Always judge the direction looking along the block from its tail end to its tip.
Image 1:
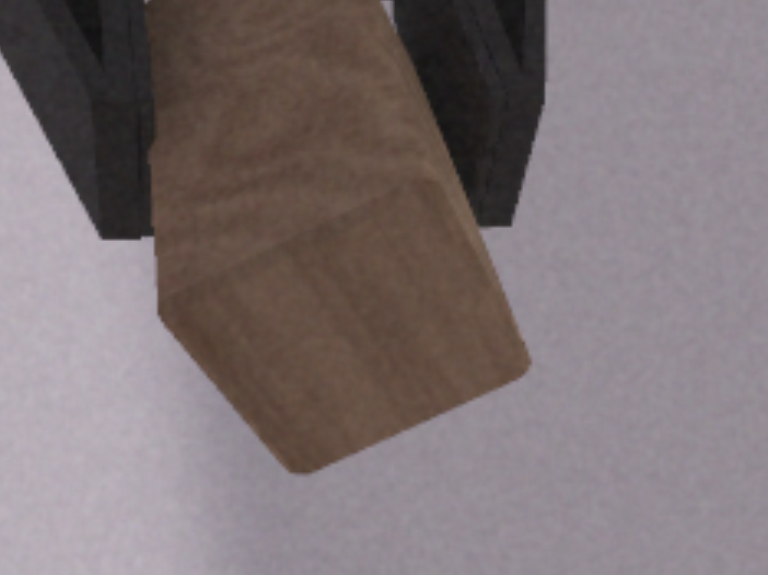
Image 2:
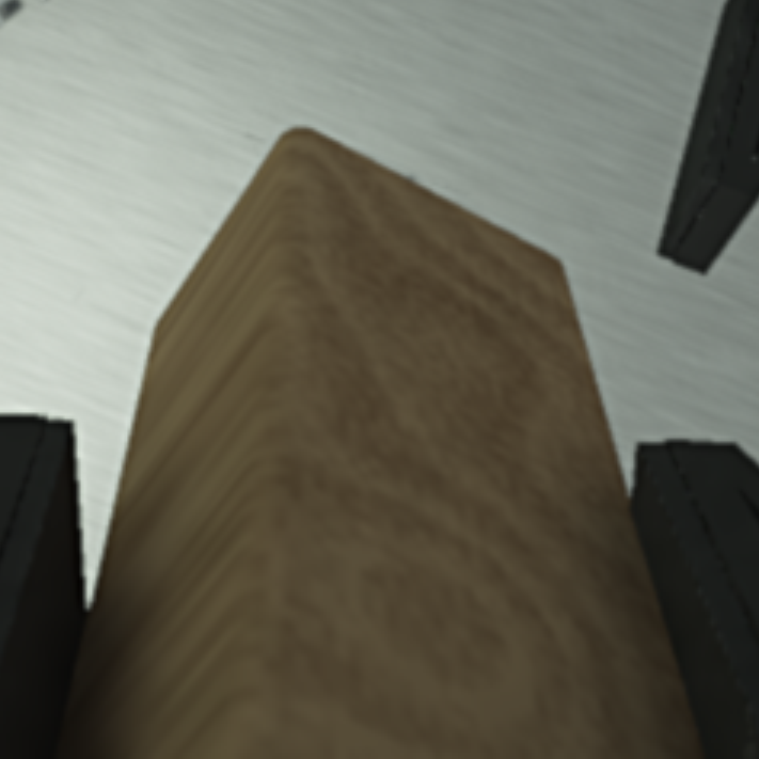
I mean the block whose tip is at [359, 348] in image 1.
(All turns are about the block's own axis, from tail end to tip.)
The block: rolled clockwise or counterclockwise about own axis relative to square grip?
Clockwise
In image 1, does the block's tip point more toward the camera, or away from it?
Toward
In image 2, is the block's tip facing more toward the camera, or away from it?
Away
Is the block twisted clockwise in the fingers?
Yes
